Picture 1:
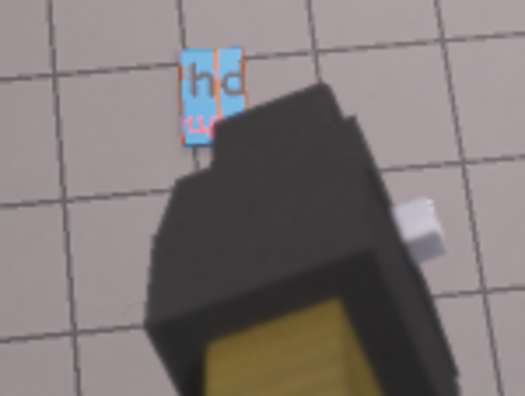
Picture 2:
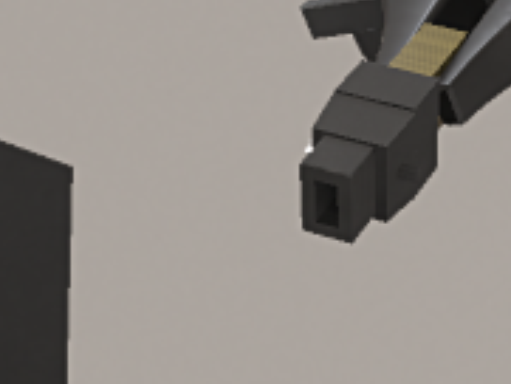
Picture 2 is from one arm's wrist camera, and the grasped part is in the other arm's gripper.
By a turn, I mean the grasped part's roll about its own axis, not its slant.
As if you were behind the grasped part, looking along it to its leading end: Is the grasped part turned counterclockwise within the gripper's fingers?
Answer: Yes

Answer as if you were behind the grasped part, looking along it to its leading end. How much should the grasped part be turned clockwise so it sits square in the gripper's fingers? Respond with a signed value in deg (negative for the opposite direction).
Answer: 22

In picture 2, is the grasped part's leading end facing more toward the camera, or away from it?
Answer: Toward

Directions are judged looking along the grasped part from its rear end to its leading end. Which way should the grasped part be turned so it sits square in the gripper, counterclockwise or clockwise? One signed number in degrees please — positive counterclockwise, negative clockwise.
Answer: -22

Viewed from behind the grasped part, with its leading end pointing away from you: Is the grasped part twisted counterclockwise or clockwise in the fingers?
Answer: Counterclockwise
